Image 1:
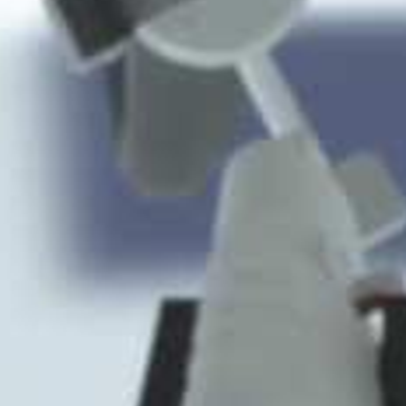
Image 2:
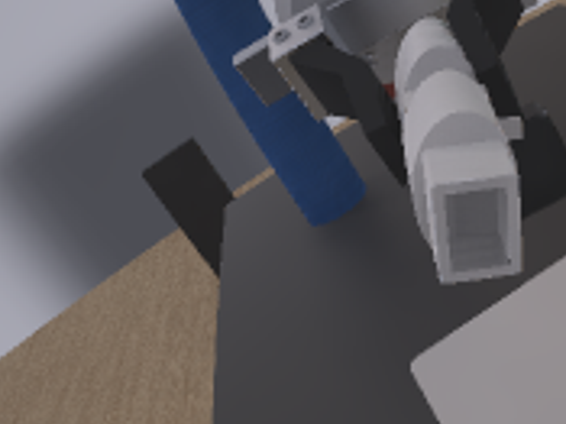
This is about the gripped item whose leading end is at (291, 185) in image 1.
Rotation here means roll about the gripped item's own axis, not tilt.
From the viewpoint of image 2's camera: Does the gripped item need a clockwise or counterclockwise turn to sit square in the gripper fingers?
counterclockwise
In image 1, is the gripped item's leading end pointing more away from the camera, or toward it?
away
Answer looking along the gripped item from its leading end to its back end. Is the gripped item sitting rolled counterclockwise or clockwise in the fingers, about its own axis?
clockwise
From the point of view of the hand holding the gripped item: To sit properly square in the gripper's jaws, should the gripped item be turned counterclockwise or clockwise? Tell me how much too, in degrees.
23° clockwise
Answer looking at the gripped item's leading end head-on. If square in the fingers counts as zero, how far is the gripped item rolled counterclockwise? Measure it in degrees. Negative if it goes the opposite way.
-23
